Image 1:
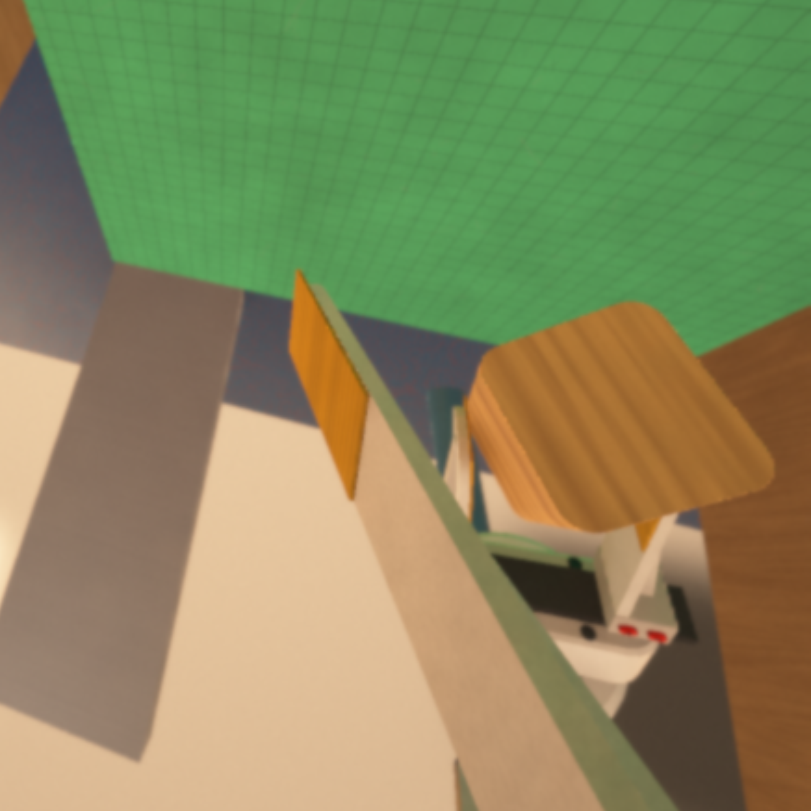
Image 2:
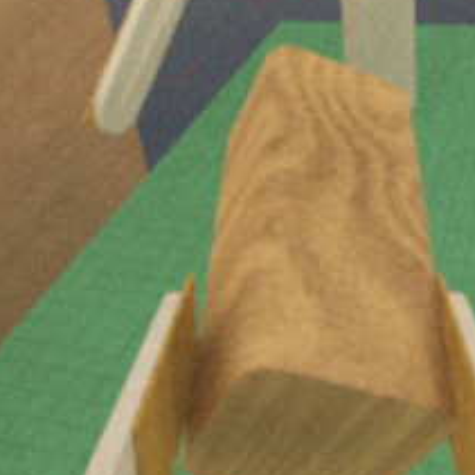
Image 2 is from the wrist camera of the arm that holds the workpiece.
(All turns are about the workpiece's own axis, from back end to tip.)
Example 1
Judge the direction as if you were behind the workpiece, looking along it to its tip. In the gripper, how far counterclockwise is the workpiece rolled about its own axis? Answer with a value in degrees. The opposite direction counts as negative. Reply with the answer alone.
-24.2
